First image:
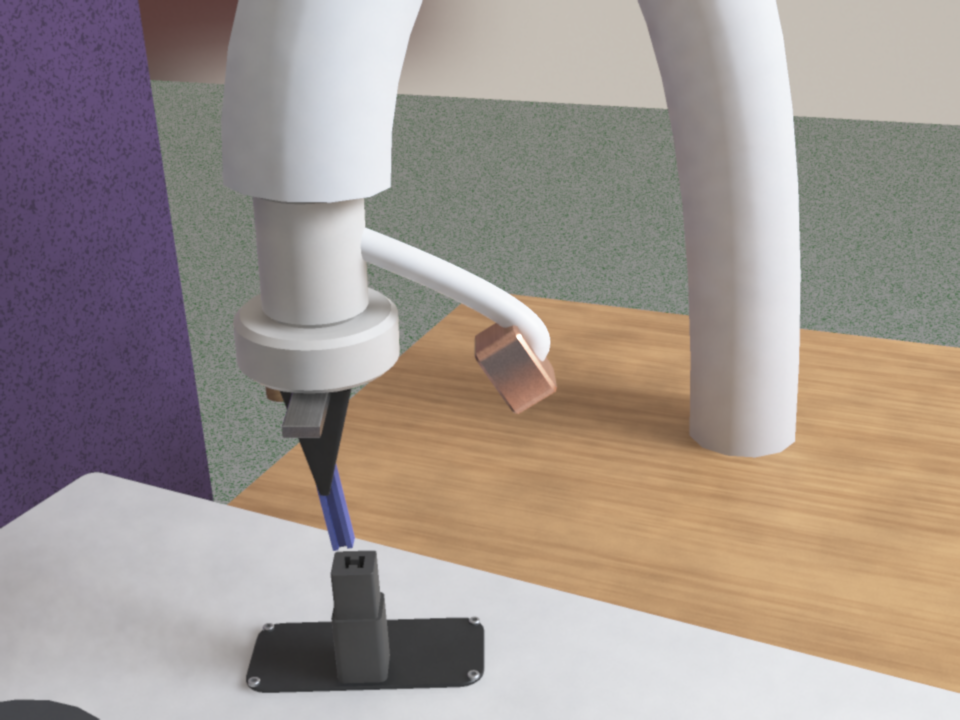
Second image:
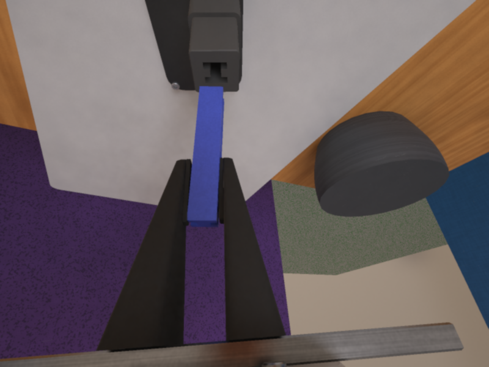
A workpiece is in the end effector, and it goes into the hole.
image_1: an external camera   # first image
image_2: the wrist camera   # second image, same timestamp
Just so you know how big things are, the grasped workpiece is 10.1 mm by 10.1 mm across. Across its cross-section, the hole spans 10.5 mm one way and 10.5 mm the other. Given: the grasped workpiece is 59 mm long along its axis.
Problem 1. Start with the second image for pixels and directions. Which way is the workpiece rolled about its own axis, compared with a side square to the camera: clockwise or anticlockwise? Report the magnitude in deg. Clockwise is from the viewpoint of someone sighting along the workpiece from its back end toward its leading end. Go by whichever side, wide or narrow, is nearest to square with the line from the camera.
Anticlockwise, 8 degrees
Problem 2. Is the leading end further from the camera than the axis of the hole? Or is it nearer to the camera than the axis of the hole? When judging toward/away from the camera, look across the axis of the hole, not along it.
Further
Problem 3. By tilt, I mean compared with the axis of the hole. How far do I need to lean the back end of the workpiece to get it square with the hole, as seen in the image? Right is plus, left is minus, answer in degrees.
2°
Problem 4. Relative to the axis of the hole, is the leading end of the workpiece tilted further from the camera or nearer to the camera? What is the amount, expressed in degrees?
Nearer, 8 degrees
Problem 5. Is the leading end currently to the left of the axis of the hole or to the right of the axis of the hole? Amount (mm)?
Left, 1.3 mm
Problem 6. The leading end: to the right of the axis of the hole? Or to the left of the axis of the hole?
Left
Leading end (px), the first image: (344,544)
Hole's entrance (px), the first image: (353,562)
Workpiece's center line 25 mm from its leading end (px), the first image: (332,500)
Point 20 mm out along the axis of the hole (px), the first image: (350,527)
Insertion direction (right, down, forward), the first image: [0.04, 0.91, 0.41]
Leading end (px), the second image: (212,94)
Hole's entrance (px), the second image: (215,73)
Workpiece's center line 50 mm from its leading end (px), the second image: (205,200)
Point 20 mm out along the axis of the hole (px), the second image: (215,103)
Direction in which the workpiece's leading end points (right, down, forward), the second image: [0.01, -0.92, 0.38]
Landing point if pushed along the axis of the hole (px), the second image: (212,81)
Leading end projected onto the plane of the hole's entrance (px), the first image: (345,560)
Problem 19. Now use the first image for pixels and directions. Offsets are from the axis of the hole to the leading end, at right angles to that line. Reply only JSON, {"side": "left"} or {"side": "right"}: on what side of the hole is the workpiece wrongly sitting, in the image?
{"side": "left"}
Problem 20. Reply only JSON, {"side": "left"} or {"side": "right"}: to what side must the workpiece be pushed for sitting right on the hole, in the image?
{"side": "right"}
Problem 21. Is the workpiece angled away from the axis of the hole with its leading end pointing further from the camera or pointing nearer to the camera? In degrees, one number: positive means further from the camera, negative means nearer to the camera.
-4
